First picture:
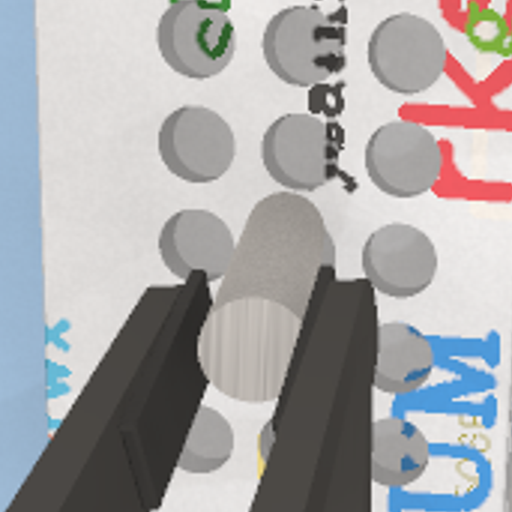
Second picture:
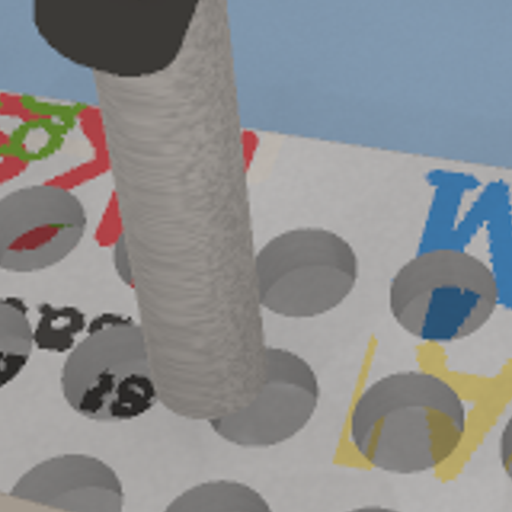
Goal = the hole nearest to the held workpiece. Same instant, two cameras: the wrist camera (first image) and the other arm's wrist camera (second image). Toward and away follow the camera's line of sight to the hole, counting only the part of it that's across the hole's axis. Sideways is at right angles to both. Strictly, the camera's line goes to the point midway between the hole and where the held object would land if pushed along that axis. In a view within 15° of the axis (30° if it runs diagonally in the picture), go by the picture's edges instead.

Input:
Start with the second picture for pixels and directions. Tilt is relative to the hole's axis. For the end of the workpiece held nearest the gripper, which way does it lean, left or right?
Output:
right

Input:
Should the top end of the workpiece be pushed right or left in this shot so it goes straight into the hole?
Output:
Left.

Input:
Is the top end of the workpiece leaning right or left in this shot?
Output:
Right.

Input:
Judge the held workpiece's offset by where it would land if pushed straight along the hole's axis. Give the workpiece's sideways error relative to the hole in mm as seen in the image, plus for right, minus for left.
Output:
-3.5 mm

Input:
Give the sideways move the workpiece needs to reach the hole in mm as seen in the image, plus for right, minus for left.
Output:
+3.5 mm

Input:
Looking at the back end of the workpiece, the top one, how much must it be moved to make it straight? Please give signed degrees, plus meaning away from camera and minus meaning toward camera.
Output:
-8°
